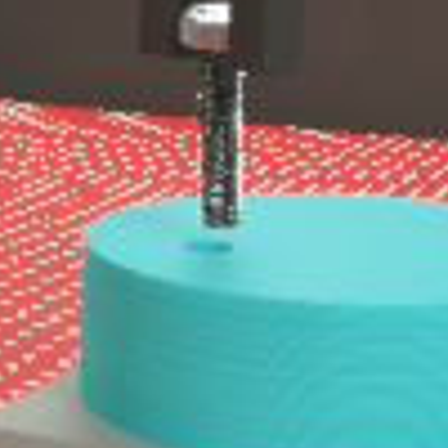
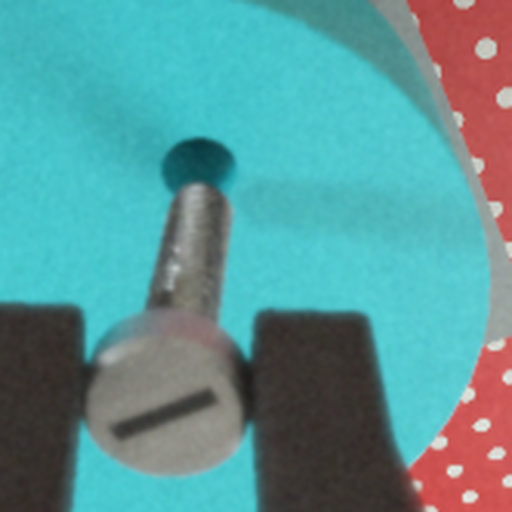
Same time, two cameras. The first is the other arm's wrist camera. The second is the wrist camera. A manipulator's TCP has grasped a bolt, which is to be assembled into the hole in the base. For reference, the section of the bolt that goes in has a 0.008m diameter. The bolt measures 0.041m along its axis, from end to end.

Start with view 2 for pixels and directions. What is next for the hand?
Swing the bolt's rear end 5° to the right and 7° away from the viewer, pivoting on its tip. Shift the bolt 3 mm toward the viewer. Then guide it straight in.
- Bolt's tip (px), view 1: [220, 222]
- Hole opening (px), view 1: [208, 247]
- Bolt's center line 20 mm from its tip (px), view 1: [221, 122]
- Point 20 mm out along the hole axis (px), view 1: [212, 143]
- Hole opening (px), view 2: [199, 171]
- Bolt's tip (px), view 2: [200, 212]
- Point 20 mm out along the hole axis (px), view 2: [199, 265]
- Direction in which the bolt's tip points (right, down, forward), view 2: [0.00, -0.60, 0.80]
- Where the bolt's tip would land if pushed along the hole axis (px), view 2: [200, 193]
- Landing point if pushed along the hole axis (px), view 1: [219, 244]
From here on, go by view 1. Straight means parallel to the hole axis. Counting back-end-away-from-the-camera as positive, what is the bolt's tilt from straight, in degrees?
-8 degrees
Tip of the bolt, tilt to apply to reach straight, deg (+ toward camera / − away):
8°
